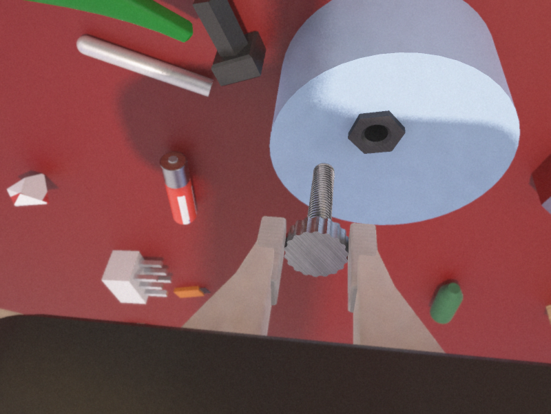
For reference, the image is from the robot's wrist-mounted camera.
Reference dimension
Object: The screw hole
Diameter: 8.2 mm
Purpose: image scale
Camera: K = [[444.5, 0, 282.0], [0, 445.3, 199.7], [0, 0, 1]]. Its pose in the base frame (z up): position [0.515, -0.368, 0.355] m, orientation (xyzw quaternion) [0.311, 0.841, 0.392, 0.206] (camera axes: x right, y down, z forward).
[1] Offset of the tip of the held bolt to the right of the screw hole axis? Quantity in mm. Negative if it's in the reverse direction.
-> -18

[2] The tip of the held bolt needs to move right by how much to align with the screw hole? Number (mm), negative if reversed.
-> 18

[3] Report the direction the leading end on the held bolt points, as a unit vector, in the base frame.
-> [0.13, 0.18, -0.97]

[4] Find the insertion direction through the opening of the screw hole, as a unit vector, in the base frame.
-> [0.00, 0.00, -1.00]

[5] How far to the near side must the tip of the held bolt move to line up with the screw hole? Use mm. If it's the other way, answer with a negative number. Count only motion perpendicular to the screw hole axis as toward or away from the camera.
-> 12

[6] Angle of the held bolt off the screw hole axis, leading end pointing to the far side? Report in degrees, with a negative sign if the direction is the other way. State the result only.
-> 13

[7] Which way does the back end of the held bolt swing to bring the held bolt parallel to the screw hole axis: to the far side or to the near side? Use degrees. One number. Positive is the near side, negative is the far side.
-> -13

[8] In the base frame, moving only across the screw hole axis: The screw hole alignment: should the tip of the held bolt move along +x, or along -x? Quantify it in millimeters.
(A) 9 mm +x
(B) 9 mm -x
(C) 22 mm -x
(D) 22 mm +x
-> C
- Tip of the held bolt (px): [324, 171]
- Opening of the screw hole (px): [376, 135]
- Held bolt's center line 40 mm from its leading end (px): [316, 249]
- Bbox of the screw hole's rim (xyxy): [364, 127, 388, 144]
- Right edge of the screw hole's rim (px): [388, 135]
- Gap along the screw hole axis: 7 mm
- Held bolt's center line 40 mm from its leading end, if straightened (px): [318, 266]
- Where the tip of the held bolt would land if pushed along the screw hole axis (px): [324, 158]
